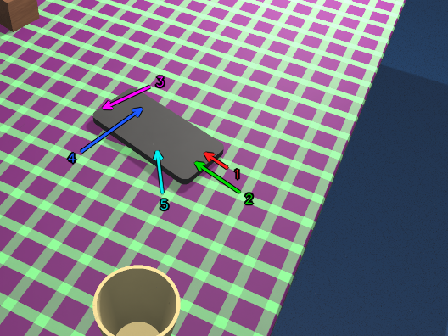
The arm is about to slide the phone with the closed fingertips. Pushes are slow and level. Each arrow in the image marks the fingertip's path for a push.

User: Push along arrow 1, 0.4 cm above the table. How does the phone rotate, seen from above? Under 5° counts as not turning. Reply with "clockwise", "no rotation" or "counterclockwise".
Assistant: no rotation
